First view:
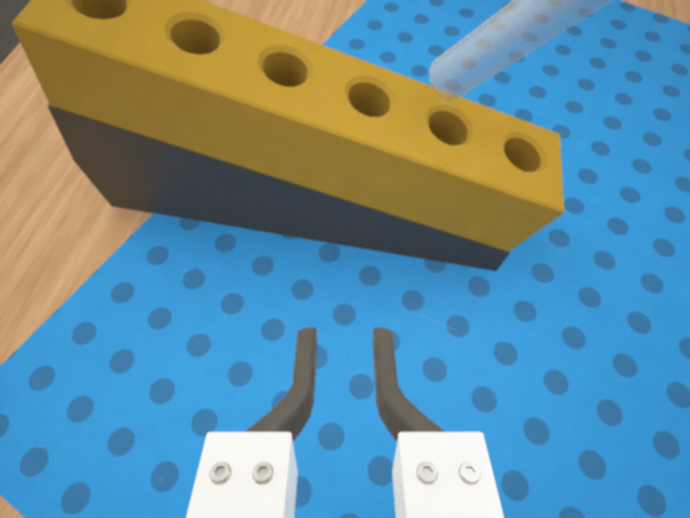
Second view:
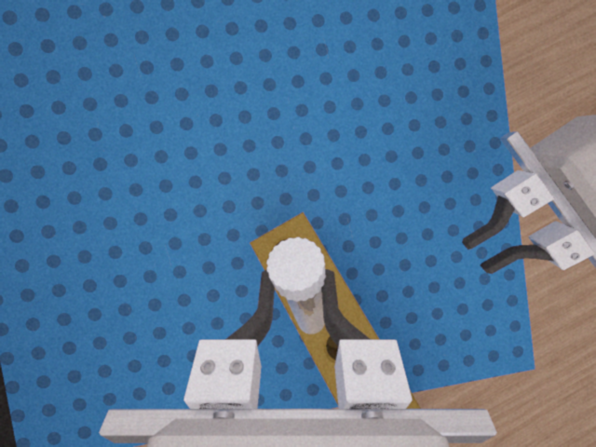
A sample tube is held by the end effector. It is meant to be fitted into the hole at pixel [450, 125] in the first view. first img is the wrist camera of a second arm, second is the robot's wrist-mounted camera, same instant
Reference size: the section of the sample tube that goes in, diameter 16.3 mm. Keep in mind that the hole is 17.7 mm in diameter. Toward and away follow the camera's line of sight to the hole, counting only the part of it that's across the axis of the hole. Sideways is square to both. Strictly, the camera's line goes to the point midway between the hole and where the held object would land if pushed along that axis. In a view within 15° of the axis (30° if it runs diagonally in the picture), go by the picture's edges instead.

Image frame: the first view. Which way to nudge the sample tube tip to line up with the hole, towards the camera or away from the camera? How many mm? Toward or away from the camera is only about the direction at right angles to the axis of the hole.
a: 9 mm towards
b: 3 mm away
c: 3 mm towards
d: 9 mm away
c
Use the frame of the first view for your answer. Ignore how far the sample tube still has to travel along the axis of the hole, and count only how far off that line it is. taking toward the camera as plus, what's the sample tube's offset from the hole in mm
-3 mm
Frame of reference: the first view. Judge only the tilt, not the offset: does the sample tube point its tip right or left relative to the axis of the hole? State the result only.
left
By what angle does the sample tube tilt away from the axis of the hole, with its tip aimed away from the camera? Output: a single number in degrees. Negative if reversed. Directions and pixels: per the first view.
0
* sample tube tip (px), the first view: (443, 81)
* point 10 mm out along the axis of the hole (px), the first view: (462, 107)
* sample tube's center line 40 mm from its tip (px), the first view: (539, 14)
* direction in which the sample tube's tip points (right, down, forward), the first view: [-0.54, 0.17, 0.82]
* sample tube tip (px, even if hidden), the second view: (311, 320)
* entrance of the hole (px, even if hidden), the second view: (312, 297)
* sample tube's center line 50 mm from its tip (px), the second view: (303, 293)
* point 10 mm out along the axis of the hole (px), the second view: (312, 298)
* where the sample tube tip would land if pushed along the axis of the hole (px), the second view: (311, 317)
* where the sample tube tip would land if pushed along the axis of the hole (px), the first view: (429, 104)
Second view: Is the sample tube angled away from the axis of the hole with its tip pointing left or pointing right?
right
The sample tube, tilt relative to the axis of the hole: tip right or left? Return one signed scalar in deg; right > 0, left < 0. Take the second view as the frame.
3
